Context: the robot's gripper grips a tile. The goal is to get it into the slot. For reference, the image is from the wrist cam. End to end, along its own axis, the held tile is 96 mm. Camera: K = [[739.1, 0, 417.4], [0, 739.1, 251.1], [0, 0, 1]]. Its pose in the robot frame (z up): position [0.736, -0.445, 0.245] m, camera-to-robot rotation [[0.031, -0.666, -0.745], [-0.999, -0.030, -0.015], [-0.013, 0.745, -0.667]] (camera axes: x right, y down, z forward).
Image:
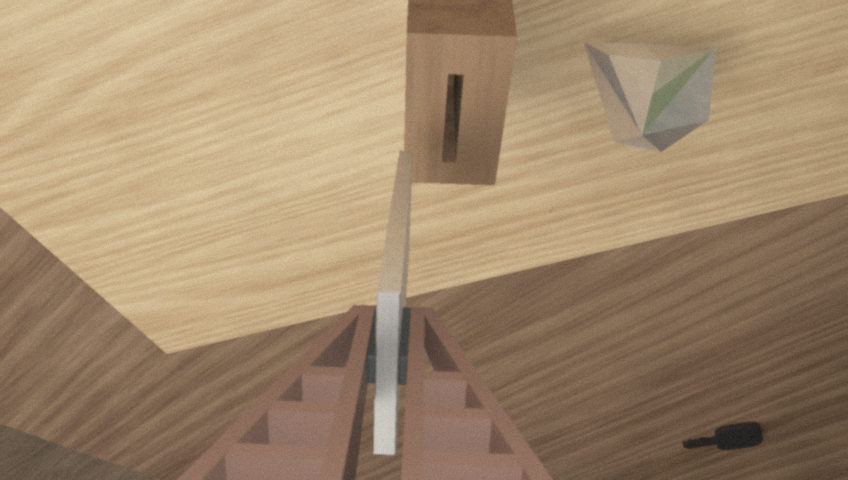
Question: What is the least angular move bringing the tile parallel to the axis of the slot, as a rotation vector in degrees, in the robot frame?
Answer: [1, -27, 0]

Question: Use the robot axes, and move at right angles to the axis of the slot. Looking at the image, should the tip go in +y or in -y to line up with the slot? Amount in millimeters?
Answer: -y, 12.9 mm

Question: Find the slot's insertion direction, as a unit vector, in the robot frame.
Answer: [0.00, 0.00, -1.00]

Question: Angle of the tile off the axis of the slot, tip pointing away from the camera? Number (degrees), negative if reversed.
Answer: 27

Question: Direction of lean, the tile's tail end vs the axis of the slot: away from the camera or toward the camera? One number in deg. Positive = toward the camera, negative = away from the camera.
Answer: 27

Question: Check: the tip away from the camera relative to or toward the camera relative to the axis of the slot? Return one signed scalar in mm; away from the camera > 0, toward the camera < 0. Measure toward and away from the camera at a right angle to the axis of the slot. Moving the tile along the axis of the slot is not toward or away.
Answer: 16.2

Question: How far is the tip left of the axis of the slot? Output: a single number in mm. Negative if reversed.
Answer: 13.5

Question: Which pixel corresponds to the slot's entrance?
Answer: x=452, y=120

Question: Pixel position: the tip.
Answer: x=404, y=203

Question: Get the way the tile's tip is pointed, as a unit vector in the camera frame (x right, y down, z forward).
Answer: [0.01, -0.36, 0.93]

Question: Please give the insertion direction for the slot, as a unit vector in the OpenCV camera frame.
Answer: [0.01, -0.75, 0.67]

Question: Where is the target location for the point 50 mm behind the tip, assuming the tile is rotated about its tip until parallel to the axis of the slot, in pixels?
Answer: x=399, y=348

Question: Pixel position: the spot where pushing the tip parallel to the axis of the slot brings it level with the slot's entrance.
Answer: x=405, y=163

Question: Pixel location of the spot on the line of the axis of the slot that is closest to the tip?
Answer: x=453, y=160

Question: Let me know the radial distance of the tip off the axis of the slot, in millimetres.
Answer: 21.1 mm
